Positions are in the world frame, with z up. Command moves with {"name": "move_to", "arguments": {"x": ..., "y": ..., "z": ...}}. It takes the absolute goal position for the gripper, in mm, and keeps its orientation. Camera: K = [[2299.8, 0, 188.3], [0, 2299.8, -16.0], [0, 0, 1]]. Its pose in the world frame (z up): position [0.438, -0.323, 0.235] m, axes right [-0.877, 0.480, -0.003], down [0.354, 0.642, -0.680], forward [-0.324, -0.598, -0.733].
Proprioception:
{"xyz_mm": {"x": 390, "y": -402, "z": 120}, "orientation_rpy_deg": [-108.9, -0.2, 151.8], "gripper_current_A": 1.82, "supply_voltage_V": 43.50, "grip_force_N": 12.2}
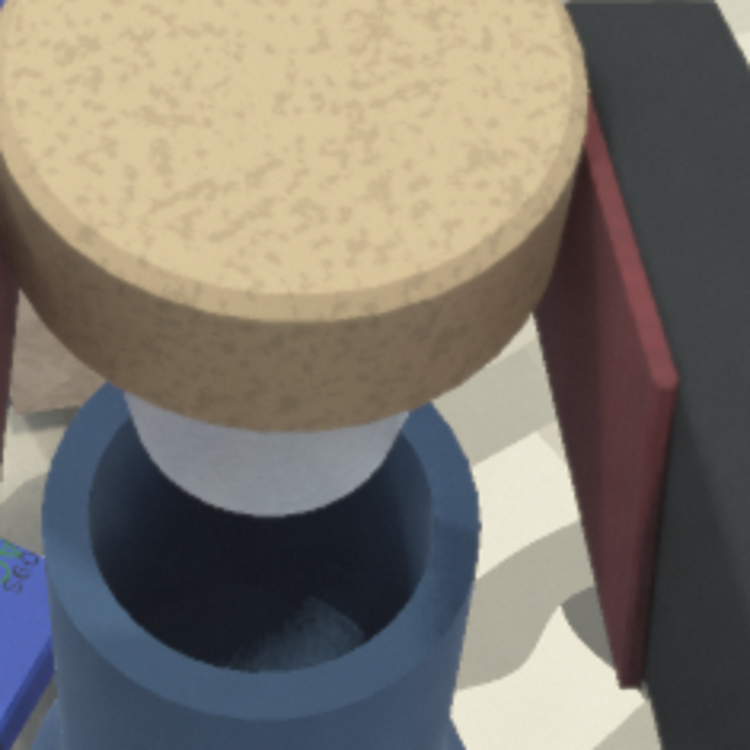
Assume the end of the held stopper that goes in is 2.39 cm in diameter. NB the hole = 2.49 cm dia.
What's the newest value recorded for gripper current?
1.82 A
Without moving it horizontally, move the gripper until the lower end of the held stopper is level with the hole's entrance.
{"name": "move_to", "arguments": {"x": 390, "y": -402, "z": 104}}
